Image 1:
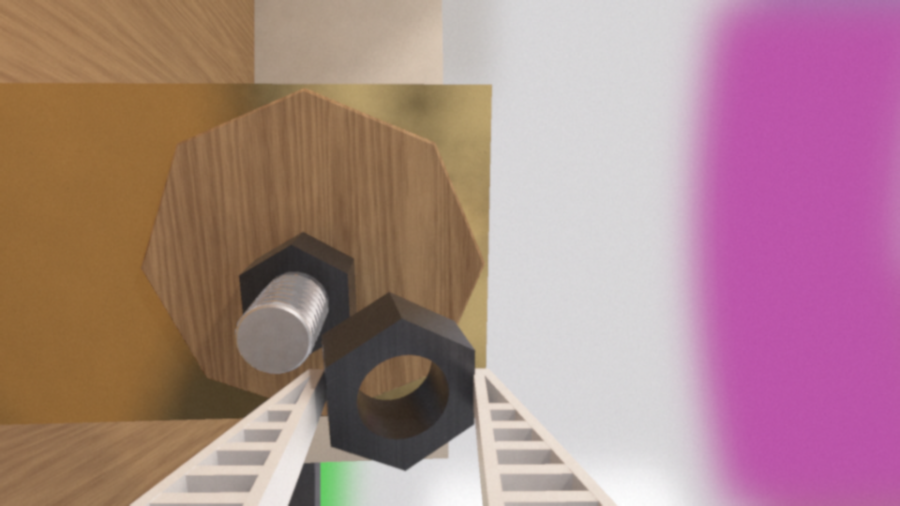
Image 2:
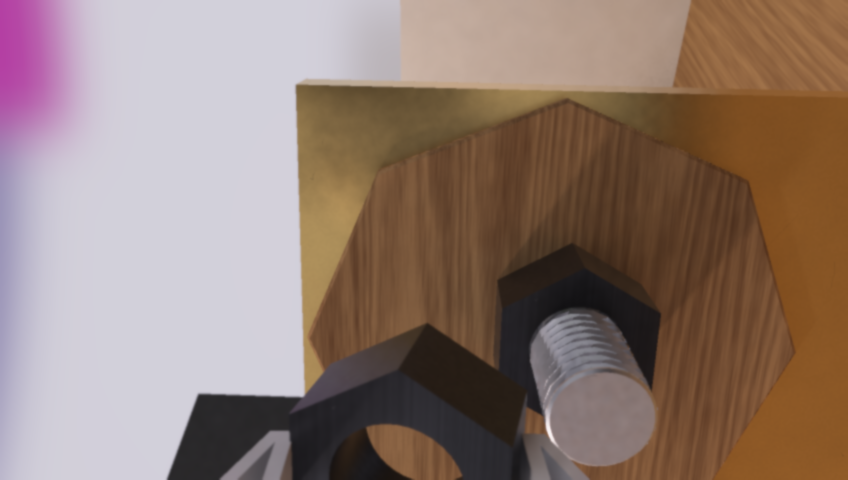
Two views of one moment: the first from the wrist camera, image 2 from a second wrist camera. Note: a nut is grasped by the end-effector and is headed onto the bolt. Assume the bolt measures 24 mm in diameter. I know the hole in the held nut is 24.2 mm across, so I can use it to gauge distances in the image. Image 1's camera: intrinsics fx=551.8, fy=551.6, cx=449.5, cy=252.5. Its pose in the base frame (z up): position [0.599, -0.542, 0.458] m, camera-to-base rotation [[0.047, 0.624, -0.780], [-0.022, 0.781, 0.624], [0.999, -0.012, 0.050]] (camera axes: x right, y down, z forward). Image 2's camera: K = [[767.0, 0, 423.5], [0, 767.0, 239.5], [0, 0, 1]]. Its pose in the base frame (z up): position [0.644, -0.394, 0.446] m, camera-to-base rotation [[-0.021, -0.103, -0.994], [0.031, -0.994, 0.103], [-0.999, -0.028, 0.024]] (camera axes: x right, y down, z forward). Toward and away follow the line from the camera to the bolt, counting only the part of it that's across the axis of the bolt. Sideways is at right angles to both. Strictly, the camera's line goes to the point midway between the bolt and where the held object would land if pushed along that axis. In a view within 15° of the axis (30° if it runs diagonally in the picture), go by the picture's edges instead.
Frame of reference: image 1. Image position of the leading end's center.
(391, 362)

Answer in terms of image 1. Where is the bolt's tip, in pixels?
(273, 340)

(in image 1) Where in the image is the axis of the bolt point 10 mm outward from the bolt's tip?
(264, 354)

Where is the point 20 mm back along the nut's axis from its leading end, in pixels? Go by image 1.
(403, 397)

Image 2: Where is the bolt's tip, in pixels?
(602, 419)

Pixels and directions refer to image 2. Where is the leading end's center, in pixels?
(425, 427)

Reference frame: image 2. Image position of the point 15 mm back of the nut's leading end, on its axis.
(404, 470)

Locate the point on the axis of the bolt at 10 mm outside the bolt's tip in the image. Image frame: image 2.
(611, 446)

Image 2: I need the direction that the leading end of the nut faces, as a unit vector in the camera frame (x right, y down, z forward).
[0.24, -0.28, 0.93]

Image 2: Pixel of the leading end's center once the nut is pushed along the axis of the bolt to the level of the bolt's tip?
(426, 400)

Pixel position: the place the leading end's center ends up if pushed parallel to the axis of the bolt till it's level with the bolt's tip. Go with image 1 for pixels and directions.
(392, 347)

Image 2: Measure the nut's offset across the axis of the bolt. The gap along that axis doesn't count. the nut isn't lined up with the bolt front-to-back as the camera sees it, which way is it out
forward, toward the camera

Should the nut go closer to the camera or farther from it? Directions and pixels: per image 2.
Farther

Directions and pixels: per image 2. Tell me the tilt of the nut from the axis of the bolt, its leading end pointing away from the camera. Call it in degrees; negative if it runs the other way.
3

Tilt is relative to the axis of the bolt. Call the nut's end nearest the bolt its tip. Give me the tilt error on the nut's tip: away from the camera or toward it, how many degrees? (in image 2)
Away from the camera, 3°

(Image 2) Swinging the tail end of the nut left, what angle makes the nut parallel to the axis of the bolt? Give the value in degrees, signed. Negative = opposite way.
-12

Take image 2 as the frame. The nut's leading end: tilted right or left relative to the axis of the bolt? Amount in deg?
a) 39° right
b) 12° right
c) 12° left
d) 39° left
b
